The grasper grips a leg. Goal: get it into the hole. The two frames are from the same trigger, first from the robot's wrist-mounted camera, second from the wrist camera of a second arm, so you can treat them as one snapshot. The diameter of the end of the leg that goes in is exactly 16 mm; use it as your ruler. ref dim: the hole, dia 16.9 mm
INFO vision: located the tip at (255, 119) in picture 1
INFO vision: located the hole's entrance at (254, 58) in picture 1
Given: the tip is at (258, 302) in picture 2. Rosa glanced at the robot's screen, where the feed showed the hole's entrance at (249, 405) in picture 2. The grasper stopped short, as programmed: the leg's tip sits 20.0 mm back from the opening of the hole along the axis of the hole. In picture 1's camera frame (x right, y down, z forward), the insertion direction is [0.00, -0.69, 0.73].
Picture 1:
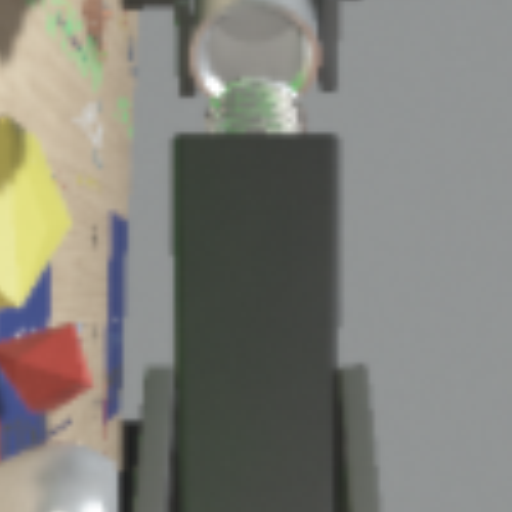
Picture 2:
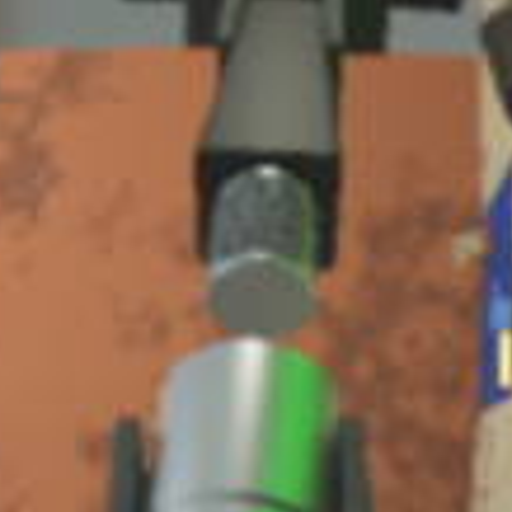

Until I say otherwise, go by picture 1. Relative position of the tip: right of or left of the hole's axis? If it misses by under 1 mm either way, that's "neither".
neither
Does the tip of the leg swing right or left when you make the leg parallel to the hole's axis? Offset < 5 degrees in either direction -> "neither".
neither
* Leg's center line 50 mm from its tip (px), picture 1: (256, 338)
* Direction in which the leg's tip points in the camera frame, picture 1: [0.00, -0.68, 0.73]
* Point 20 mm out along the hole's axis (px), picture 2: (259, 302)
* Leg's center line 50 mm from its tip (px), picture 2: (275, 120)
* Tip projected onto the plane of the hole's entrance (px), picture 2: (248, 405)
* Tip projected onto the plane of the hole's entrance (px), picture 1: (255, 58)
